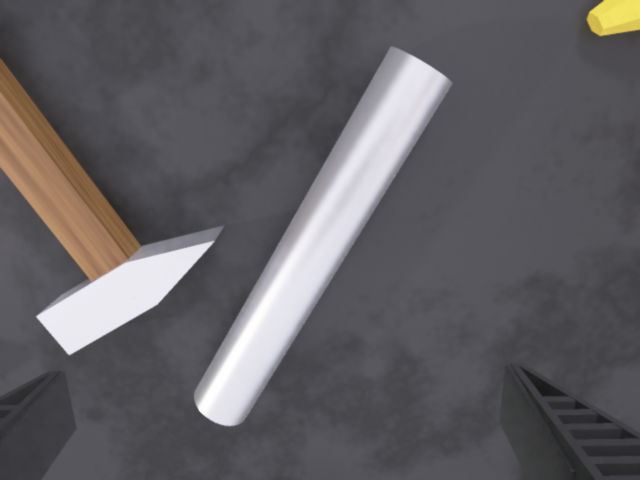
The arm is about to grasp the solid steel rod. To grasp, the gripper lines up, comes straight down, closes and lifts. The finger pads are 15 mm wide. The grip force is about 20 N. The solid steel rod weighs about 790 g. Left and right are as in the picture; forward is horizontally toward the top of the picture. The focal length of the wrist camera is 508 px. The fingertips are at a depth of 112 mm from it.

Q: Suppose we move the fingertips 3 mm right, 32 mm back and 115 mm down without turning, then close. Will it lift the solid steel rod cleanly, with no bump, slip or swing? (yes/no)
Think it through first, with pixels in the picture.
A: Open fingertips: [207, 305] and [416, 301]
Their height above the table: 8 mm
Way in: clear.
The fingers overlap it by 20 mm from their tips.
Width at the pads: 39 mm
Once gripped, the pads press on it about 25° from head-on.
Weight: about 790 g
Center of mass: [309, 253], 31 mm horizontally from the middle of where it's gripped
That's more twist than the pads can resist.
Answer: no

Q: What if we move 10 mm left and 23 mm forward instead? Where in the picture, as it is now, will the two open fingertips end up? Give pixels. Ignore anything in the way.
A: [5, 305] and [464, 297]

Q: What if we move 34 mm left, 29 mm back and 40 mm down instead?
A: [39, 399] and [340, 394]
